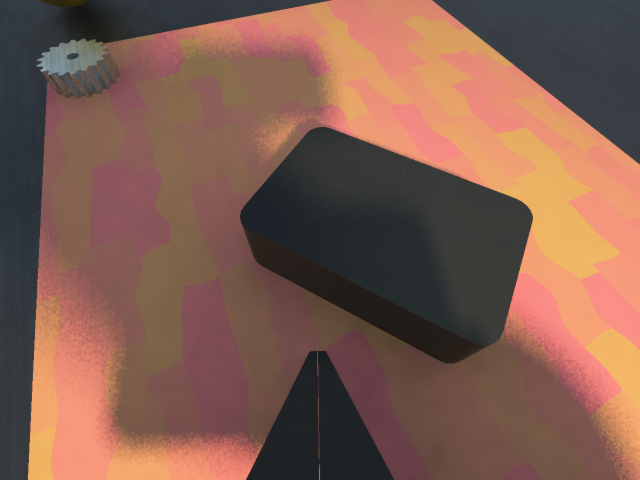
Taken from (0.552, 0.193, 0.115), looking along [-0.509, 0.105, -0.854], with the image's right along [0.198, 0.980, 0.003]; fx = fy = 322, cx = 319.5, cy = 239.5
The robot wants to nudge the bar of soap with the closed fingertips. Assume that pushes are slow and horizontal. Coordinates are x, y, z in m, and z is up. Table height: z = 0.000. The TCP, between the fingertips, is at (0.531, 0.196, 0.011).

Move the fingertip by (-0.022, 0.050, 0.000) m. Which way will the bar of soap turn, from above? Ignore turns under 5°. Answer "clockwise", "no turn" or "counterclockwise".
counterclockwise

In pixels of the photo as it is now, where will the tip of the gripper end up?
(441, 266)

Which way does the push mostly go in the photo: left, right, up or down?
right

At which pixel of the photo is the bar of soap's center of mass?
(380, 233)

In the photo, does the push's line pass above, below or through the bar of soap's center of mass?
Below it

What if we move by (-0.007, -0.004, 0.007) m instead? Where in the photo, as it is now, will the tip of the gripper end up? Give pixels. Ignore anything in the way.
(299, 331)

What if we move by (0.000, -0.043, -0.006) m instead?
(183, 388)
